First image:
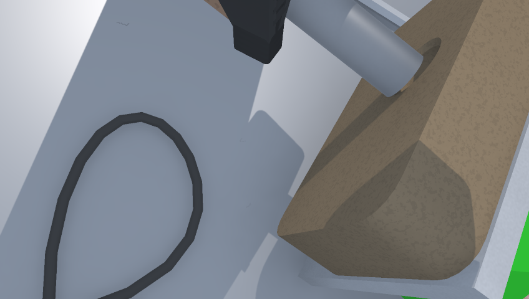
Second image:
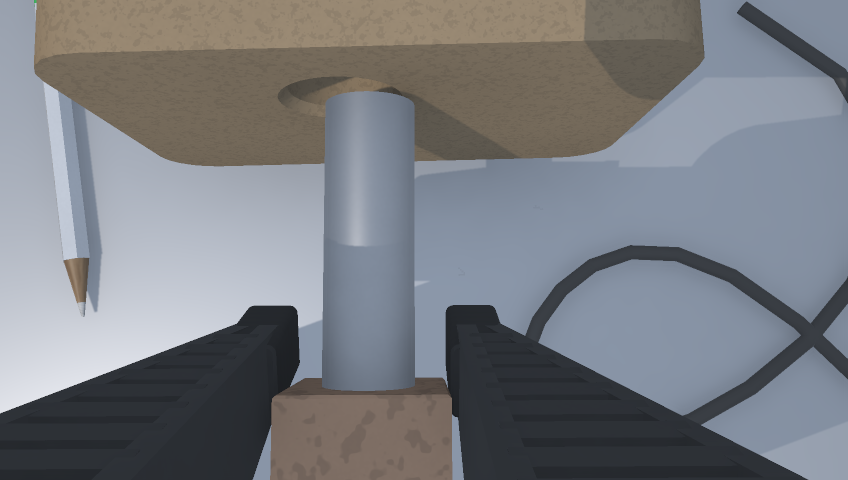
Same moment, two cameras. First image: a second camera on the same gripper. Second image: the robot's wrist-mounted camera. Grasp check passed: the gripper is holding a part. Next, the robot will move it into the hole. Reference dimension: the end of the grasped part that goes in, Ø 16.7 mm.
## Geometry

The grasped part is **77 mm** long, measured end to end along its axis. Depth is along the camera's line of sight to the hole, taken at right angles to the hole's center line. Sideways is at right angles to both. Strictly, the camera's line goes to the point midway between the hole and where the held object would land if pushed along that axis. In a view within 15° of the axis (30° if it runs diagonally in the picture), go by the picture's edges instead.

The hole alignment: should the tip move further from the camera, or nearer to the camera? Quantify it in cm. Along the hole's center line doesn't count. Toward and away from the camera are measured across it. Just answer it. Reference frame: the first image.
further, 0.35 cm

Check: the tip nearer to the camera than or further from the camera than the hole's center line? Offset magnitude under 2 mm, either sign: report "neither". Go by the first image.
nearer

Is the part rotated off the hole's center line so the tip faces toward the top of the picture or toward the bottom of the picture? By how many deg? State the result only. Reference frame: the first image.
down, 0.4°

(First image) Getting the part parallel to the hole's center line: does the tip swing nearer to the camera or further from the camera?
further

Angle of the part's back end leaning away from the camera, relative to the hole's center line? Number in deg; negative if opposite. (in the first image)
+1.7

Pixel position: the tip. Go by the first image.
[404, 76]

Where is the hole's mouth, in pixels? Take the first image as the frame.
[413, 66]

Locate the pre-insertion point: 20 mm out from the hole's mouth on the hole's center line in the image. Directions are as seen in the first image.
[366, 29]

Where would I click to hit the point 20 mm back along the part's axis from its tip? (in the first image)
[356, 38]

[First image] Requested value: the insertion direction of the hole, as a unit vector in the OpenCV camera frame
[0.81, 0.58, 0.12]

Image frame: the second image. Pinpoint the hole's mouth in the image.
[341, 99]

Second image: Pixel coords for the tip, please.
[370, 105]

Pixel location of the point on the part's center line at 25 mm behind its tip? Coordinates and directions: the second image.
[369, 237]

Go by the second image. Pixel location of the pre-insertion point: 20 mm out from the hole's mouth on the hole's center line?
[342, 203]

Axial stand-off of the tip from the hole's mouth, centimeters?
0.13 cm

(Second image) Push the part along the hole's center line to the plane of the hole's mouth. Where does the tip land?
[370, 98]

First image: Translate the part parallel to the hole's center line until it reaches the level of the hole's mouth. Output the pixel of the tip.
[407, 78]
